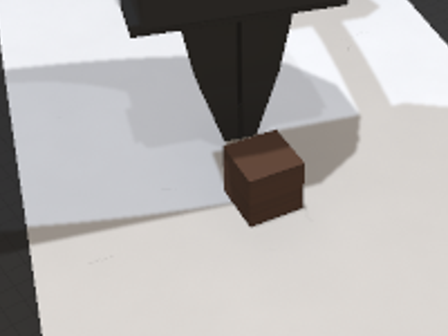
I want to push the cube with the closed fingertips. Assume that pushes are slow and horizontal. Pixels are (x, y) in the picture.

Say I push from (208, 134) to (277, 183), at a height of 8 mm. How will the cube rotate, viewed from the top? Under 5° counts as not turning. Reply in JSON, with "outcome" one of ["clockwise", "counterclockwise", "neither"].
{"outcome": "clockwise"}
